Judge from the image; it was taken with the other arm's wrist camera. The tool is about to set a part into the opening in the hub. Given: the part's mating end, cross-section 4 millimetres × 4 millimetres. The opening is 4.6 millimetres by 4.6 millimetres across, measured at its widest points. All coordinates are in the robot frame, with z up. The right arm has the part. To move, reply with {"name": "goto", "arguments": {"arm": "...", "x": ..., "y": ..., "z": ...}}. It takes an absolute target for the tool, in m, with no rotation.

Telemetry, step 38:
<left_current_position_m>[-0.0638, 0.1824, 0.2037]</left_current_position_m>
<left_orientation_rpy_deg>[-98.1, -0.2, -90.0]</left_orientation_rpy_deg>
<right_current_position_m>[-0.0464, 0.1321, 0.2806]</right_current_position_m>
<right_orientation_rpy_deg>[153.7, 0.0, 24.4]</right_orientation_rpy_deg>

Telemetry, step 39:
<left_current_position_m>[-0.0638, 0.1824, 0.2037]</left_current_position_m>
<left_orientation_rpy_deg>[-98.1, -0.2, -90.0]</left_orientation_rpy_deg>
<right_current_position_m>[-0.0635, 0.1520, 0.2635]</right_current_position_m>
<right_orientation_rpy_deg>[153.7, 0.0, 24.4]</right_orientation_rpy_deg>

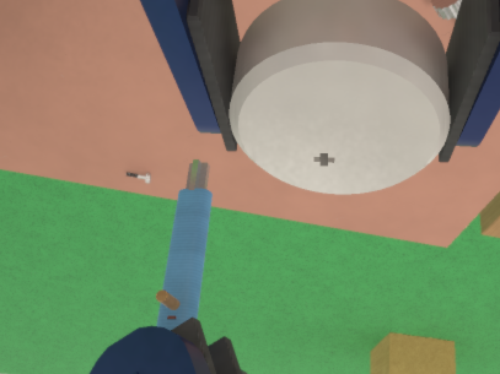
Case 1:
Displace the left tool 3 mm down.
{"name": "goto", "arguments": {"arm": "left", "x": -0.0638, "y": 0.1824, "z": 0.2007}}

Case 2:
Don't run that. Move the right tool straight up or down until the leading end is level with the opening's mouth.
{"name": "goto", "arguments": {"arm": "right", "x": -0.0635, "y": 0.1520, "z": 0.2568}}
